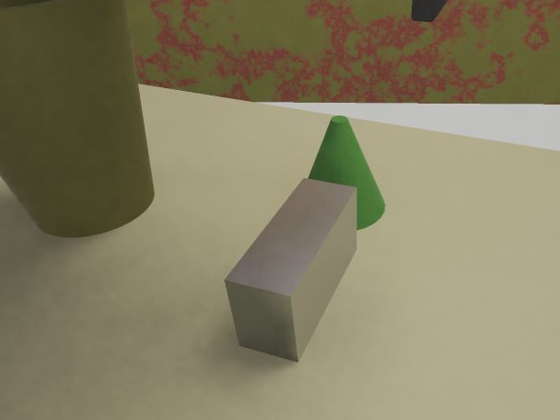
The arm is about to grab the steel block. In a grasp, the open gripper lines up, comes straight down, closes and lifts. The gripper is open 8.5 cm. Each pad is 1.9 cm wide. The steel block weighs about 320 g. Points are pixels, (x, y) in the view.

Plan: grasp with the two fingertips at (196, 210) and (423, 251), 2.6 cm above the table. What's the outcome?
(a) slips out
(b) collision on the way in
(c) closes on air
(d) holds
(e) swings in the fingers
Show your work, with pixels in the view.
Way in: clear.
The fingers overlap it by 0.4 cm from their tips.
Width at the pads: 2.1 cm
Once gripped, the pads press on it head-on.
Weight: about 320 g
Center of mass: (301, 262), 0.5 cm horizontally from the middle of where it's gripped
The pads can hold that.
Answer: d
